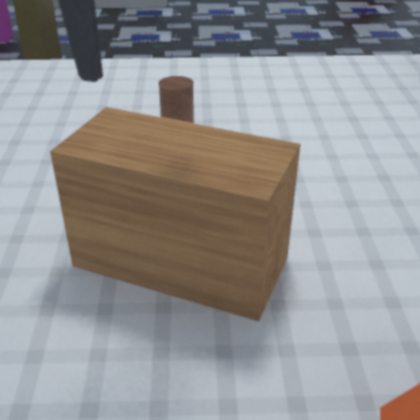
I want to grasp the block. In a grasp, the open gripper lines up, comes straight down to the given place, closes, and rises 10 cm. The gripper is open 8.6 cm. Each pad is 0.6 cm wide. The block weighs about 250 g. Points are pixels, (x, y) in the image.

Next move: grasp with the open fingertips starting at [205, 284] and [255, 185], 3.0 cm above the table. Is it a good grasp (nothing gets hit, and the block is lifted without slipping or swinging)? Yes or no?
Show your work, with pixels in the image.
Way in: clear.
The fingers overlap it by 4.3 cm from their tips.
Width at the pads: 5.1 cm
Once gripped, the pads press on it head-on.
Weight: about 250 g
Center of mass: [178, 209], 3.0 cm horizontally from the middle of where it's gripped
The pads can hold that.
Answer: Yes
